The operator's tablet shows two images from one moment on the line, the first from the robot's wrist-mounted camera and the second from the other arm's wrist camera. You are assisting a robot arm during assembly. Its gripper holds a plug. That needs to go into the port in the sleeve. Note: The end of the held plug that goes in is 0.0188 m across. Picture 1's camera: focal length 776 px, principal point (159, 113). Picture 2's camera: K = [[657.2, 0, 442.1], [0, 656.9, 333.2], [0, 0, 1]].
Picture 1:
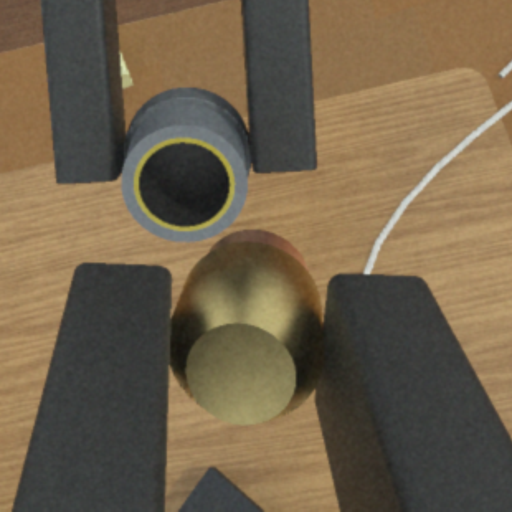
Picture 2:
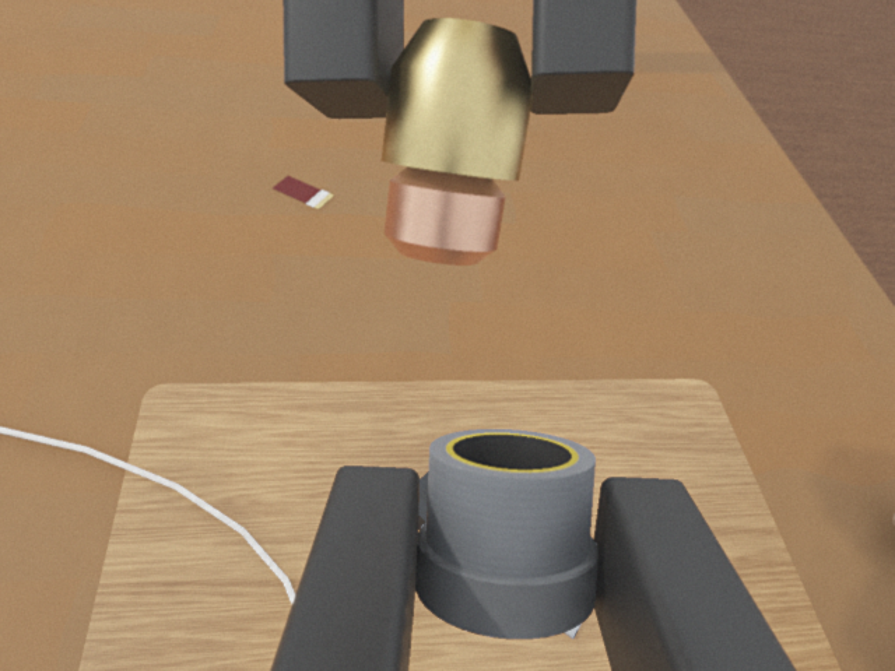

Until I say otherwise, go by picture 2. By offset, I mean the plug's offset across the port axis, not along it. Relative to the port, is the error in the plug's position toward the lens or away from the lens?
Away from the lens
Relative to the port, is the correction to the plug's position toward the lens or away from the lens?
Toward the lens
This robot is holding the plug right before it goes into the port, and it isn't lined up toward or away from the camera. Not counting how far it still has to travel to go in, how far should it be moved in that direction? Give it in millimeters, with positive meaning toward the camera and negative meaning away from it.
+4.1 mm
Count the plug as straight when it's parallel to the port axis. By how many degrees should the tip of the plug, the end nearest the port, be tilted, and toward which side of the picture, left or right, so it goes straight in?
6° to the right
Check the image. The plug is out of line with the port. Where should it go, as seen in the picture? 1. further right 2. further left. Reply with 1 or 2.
1
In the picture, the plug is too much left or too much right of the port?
Too much left
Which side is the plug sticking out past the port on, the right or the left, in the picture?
left
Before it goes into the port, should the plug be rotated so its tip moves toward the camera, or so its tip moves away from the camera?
It should be rotated so its tip moves toward the camera.
